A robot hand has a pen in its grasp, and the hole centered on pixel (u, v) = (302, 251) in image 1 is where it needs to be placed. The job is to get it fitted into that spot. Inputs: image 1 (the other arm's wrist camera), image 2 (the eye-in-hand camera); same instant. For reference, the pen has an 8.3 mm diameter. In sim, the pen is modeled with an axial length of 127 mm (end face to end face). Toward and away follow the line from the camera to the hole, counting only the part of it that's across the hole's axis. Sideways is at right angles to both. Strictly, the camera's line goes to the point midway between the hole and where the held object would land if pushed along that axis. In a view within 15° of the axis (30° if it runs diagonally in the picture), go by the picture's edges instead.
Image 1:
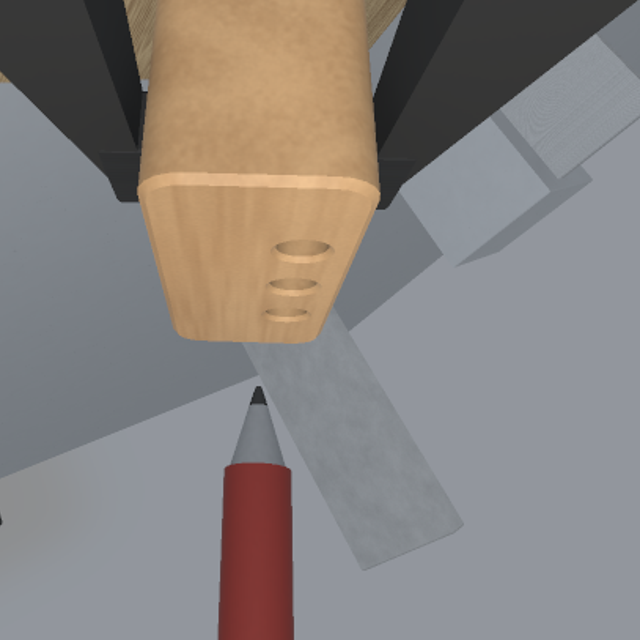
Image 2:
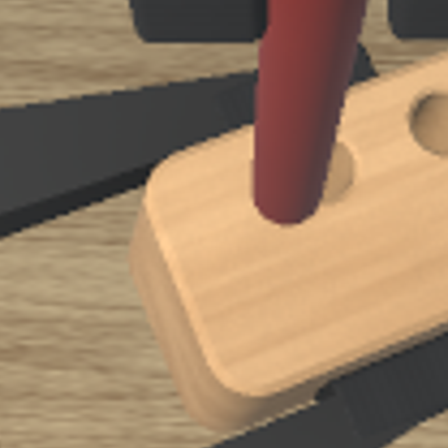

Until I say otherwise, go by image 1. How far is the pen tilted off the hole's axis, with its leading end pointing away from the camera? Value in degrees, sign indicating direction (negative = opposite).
7.2
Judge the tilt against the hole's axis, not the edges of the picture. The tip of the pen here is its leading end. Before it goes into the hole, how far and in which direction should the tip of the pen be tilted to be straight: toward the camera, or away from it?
7.2° toward the camera
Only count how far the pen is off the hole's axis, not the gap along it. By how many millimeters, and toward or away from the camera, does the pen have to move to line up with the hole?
13 mm away from the camera.
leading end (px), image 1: x=258, y=387
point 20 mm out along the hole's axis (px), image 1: x=305, y=377
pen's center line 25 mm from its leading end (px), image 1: x=256, y=612
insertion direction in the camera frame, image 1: [0.03, -0.88, 0.47]
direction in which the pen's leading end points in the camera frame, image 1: [0.04, -0.82, 0.57]
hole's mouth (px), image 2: x=325, y=166
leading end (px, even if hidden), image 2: x=284, y=207
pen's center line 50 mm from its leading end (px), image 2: x=299, y=108
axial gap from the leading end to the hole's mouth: 24 mm
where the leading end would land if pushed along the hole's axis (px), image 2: x=259, y=251
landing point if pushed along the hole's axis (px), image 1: x=260, y=218
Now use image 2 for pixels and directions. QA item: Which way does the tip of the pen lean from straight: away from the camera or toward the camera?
The tip leans 6.0° away from the camera.
